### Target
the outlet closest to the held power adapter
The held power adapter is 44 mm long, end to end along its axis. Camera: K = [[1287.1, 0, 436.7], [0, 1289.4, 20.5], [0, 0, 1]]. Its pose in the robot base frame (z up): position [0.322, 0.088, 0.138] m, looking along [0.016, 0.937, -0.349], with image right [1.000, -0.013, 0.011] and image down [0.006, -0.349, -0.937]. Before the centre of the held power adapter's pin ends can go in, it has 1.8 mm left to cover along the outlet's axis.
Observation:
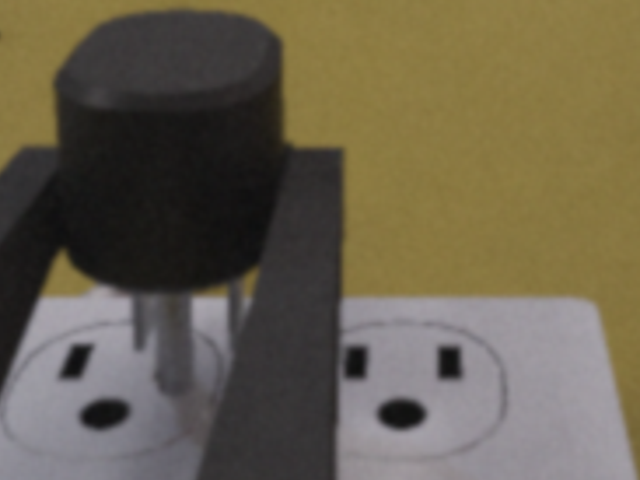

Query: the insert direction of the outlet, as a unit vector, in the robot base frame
[0.00, 0.00, -1.00]
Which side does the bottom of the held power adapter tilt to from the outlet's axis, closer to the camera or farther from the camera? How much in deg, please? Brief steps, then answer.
If it were straight, the held power adapter would be seen about 55° from end-on
It's seen about 57° from end-on
Its top leans 57 - 55 = 2° farther from the camera, so its bottom points closer to the camera
Answer: 2 degrees closer
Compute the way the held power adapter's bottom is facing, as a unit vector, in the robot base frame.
[-0.02, -0.03, -1.00]
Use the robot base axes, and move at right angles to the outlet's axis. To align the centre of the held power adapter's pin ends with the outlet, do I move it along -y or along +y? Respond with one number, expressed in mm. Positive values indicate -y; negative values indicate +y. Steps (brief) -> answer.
Move right ≈ -9.0 mm, along [0.97, 0.24, 0.00]
Move farther from the camera ≈ -0.3 mm, along [-0.24, 0.97, 0.00]
y: -9.0 × 0.24 + -0.3 × 0.97 = -2.5 mm
Answer: 2.5
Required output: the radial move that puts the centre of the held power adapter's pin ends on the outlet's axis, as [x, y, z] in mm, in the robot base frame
[-8.7, -2.4, 0.0]
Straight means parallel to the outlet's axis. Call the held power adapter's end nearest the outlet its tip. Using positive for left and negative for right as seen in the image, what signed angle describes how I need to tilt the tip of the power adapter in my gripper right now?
-2°
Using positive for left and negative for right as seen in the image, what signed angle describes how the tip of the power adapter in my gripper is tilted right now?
2°
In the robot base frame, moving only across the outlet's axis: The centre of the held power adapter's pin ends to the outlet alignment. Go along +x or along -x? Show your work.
Move right ≈ -9.0 mm, along [0.97, 0.24, 0.00]
Move farther from the camera ≈ -0.3 mm, along [-0.24, 0.97, 0.00]
x: -9.0 × 0.97 + -0.3 × -0.24 = -8.7 mm
Answer: -x
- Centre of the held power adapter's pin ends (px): (184, 362)
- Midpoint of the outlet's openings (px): (115, 385)
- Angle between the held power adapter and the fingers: 92 degrees
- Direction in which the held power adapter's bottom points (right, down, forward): [-0.03, 0.95, 0.32]
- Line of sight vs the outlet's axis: 55 degrees
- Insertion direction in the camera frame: [-0.01, 0.94, 0.35]
